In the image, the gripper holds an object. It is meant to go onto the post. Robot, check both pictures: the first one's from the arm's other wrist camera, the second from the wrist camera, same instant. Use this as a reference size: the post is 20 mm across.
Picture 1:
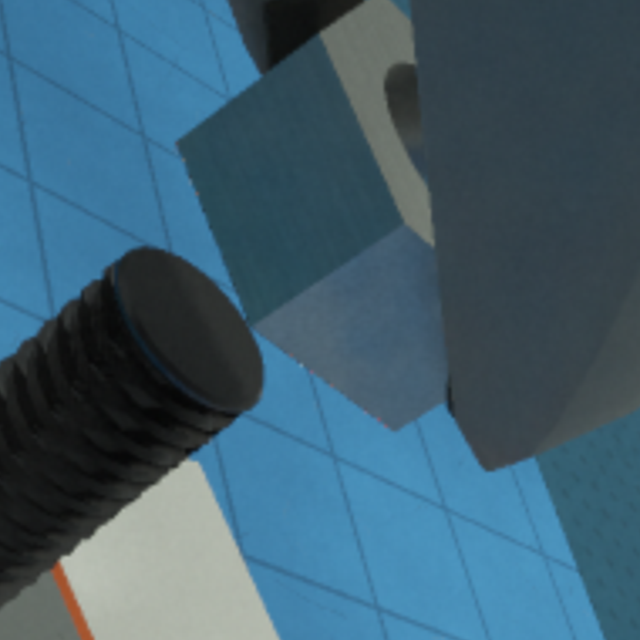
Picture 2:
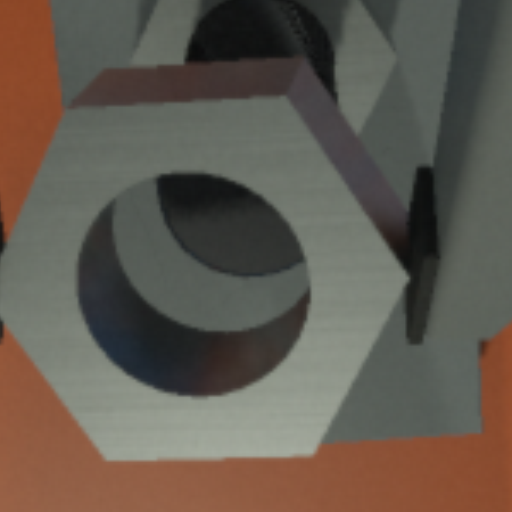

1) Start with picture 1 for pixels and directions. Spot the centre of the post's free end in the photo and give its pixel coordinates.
[197, 323]
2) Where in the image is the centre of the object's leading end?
[316, 256]
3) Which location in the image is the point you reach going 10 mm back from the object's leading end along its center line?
[398, 200]
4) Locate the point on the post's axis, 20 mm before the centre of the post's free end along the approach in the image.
[345, 199]
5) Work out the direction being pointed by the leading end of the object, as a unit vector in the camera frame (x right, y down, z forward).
[-0.76, 0.50, 0.41]
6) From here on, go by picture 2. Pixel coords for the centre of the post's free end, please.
[250, 189]
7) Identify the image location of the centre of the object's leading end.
[218, 230]
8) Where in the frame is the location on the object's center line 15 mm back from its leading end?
[195, 280]
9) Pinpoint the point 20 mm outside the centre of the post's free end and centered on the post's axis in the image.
[246, 247]
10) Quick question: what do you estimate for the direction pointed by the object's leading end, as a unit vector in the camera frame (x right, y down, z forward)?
[0.14, -0.36, 0.92]
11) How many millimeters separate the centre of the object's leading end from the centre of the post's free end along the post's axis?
14.7 mm
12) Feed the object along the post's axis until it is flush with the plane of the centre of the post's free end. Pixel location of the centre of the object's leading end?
[223, 189]
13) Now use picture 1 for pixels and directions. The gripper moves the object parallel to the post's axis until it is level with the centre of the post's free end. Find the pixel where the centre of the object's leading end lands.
[207, 346]
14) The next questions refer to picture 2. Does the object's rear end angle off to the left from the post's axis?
Yes
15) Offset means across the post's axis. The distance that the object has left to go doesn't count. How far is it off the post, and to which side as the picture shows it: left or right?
2.7 mm to the left
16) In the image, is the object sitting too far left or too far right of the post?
Left
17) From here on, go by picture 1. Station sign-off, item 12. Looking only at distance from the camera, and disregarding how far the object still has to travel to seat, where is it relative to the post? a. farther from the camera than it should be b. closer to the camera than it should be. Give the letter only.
b
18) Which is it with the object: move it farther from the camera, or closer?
Move it farther from the camera, 1.4 mm.
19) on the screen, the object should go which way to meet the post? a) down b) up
b
